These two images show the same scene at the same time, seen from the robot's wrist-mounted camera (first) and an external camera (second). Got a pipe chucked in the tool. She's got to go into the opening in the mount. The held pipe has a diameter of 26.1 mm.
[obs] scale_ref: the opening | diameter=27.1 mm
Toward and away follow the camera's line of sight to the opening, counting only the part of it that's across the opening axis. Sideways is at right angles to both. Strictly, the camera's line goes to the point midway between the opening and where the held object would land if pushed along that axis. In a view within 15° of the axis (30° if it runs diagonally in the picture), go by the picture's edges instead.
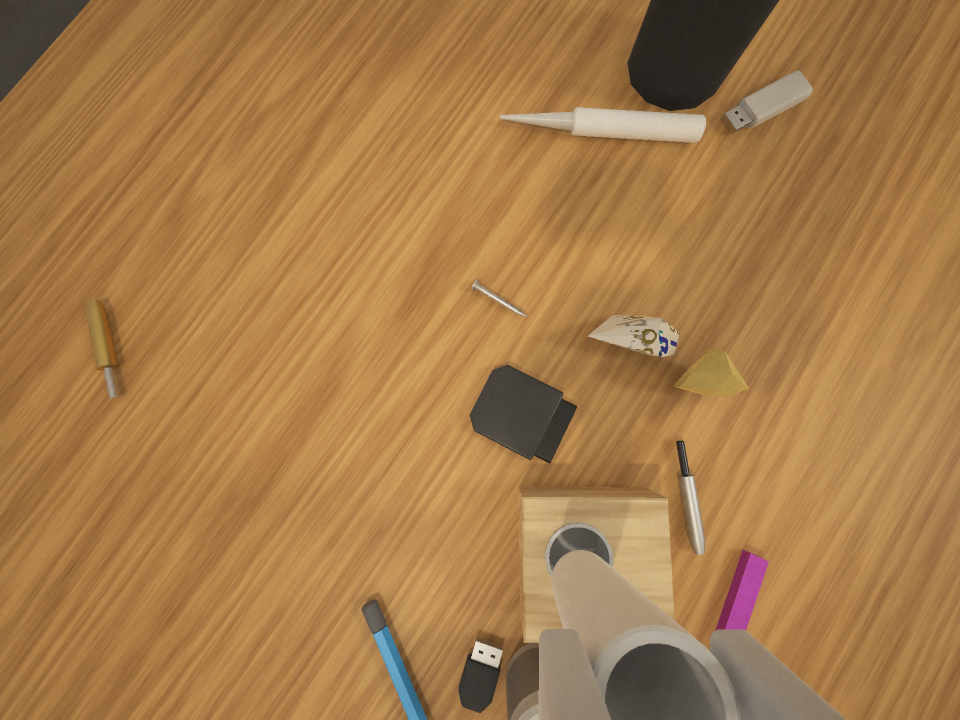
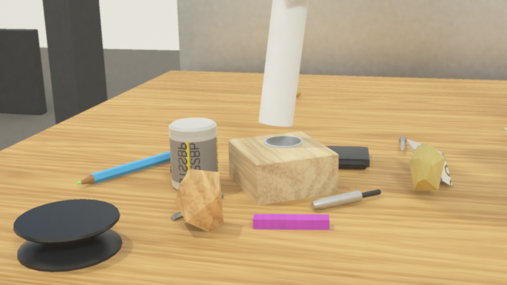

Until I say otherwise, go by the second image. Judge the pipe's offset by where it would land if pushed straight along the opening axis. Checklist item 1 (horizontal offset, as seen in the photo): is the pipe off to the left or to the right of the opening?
Left
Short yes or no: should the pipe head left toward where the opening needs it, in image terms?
No
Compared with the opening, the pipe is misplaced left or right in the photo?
Left
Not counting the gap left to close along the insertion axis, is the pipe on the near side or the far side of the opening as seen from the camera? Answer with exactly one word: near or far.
near
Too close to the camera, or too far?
Too close.
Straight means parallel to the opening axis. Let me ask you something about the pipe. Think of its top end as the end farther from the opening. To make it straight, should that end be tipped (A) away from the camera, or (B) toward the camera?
B
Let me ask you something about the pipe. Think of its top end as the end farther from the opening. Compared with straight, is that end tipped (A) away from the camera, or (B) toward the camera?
A
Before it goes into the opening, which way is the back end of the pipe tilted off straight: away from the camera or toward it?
The back end is tilted 7° away from the camera.
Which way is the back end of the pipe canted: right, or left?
It's canted right.
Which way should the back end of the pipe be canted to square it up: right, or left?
It should be canted left.
